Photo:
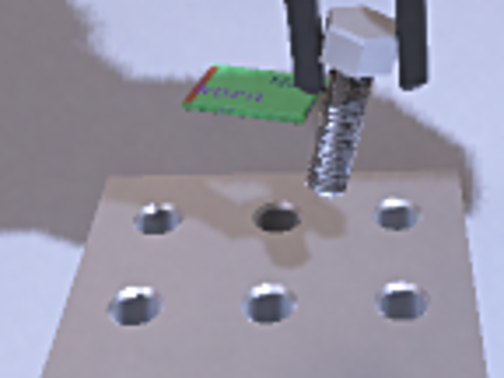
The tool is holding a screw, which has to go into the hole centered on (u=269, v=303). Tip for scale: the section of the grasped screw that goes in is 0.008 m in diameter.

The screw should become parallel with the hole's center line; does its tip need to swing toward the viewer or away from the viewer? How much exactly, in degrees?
1° toward
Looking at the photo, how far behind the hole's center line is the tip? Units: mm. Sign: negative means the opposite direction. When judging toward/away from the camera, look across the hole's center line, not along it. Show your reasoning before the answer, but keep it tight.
Tip at (326, 185), hole at (269, 303)
Gap along the axis ≈ 24.9 mm
Pushed straight in, it lands at (330, 289)
Its miss has a component of 9.2 px away from the viewer
Scale that way ≈ 3.43 px/mm
Offset = 9.2 / 3.43 = 2.7 mm
So: 2.7
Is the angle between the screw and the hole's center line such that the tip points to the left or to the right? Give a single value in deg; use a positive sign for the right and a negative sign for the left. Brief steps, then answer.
Tip at (326, 185)
30 mm back along its center line: (358, 45)
If it were straight, that would be at (320, 42)
The difference has a component of 37.9 px to the right
At about 5.76 px/mm, that's 37.9 / 5.76 = 6.6 mm
Its upper end leans asin(6.6 / 30) = 13° that way, so its tip points to the left
So: -13
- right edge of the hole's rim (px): (292, 302)
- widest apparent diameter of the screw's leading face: 41 px
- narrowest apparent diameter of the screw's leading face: 24 px
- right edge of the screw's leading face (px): (346, 187)
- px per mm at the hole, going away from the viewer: 3.5
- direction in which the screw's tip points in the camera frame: [-0.20, 0.87, 0.46]
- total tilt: 13°
